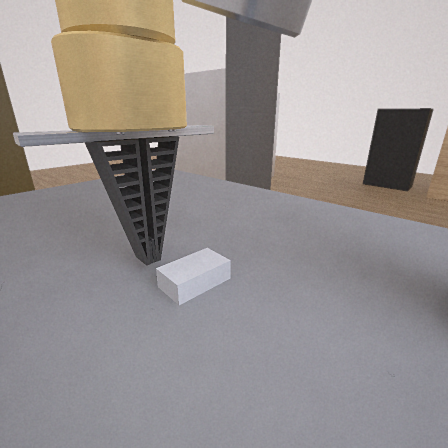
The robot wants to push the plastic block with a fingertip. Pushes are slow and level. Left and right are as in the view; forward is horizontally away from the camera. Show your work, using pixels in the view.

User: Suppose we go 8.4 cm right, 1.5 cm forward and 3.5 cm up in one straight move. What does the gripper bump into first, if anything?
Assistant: Path of the gripper's tip: (148, 258) to (254, 210)
Height above the table: 0.9 cm to 4.4 cm
Nothing is in the way.
Answer: Nothing
